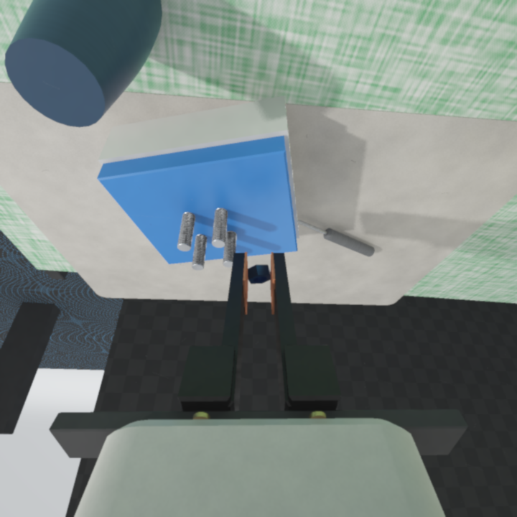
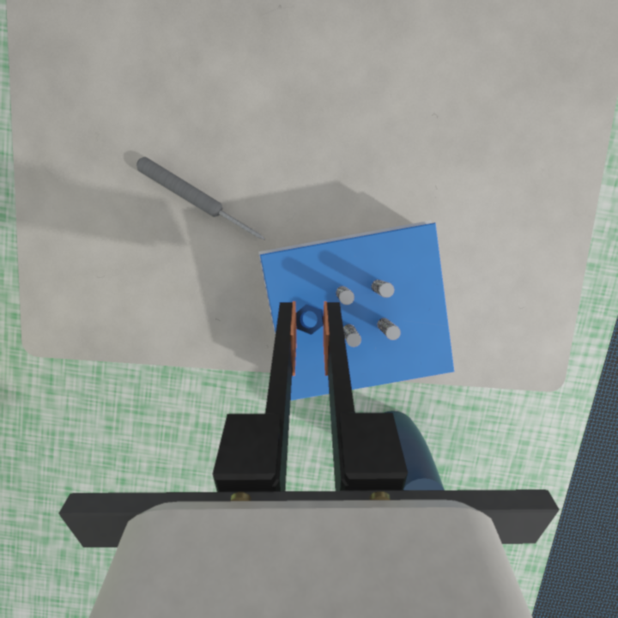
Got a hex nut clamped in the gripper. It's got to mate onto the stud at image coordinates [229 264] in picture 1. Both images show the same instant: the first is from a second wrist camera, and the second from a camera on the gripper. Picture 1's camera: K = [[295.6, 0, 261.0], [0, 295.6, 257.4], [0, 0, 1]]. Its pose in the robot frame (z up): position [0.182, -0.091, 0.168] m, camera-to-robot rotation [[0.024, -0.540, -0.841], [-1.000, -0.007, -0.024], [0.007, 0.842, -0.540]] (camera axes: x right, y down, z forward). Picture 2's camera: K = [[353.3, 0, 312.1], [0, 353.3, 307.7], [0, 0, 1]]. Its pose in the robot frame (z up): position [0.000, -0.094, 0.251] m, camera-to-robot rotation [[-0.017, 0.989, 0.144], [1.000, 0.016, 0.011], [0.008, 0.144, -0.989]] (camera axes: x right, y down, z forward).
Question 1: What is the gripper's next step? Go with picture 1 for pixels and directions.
Swing the hex nut's rear end 10° left and 7° towards the camera, pivoting on its leading end. Move the hex nut 18.0 mm left and 10.7 mm away from the camera. Then slide it straight on.

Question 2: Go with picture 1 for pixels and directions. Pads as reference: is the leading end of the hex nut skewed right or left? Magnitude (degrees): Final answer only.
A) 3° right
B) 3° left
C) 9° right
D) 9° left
D
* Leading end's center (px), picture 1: (258, 269)
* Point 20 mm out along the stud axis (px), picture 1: (227, 293)
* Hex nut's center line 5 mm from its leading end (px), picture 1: (259, 276)
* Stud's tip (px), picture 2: (346, 297)
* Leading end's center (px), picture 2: (310, 318)
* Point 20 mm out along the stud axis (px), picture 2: (351, 302)
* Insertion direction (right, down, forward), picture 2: [-0.01, -0.14, 0.99]
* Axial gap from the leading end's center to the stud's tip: 9.0 mm
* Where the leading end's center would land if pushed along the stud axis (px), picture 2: (310, 315)
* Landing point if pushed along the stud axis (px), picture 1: (258, 256)
